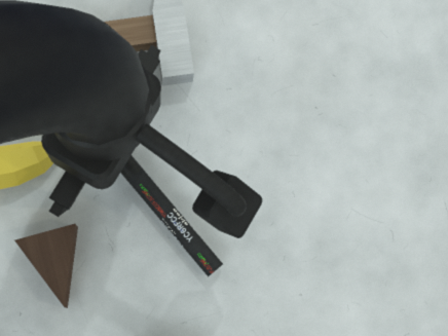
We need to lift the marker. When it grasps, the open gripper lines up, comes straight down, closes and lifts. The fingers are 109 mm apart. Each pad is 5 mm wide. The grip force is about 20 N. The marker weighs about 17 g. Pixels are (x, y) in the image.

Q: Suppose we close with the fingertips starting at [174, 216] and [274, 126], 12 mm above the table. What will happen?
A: A finger hits the marker on the way in.
